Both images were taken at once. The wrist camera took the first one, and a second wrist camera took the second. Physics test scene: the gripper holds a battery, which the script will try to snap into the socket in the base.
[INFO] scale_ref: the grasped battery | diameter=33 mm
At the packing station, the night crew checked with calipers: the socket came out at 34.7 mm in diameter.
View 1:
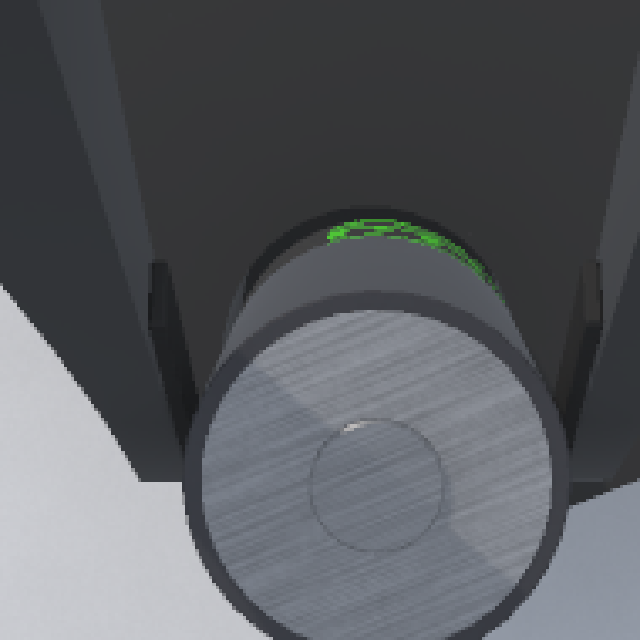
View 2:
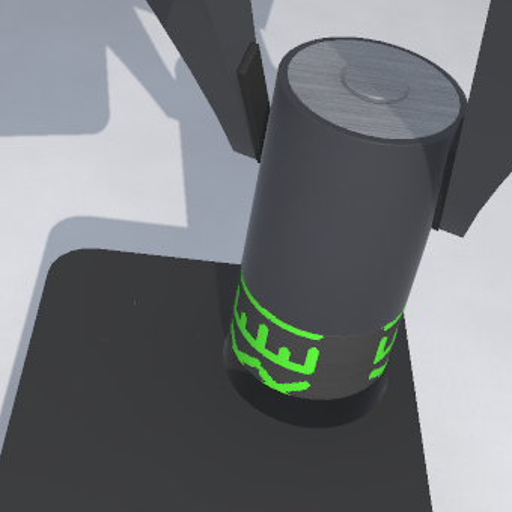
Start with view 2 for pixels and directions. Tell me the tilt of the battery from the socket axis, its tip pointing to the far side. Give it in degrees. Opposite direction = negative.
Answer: 0.0

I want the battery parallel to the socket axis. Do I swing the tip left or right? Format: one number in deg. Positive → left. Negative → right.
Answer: 0.2

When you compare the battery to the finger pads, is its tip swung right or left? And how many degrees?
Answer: 0.2 degrees right

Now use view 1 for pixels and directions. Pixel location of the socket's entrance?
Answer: x=369, y=352

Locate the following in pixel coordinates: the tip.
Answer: x=374, y=362

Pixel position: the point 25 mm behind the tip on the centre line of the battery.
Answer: x=375, y=403

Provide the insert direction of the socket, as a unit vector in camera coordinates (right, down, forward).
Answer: [0.00, -0.21, 0.98]

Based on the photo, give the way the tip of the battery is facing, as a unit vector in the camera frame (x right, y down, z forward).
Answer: [0.00, -0.21, 0.98]

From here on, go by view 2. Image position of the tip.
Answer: x=309, y=337

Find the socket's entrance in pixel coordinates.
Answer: x=306, y=360

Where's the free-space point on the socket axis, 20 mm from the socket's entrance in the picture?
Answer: x=325, y=290

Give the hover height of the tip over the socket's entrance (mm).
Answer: 6.5

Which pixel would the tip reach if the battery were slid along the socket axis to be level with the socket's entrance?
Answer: x=303, y=358

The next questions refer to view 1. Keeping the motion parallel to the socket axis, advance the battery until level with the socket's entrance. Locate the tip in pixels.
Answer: x=374, y=352
